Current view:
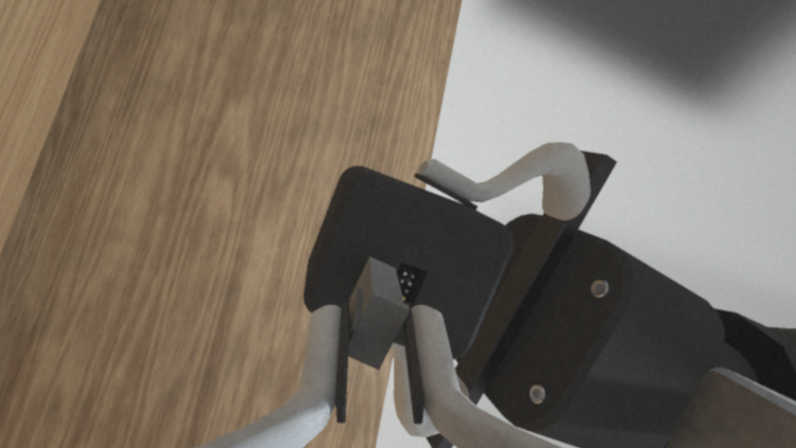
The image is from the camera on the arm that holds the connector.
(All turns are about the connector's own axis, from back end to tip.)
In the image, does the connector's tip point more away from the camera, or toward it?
Away
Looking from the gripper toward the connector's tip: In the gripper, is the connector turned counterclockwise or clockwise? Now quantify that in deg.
25.5° clockwise
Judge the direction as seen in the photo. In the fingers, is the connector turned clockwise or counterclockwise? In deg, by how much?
25.5° clockwise
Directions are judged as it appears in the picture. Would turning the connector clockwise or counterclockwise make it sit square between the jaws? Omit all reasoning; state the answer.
Counterclockwise
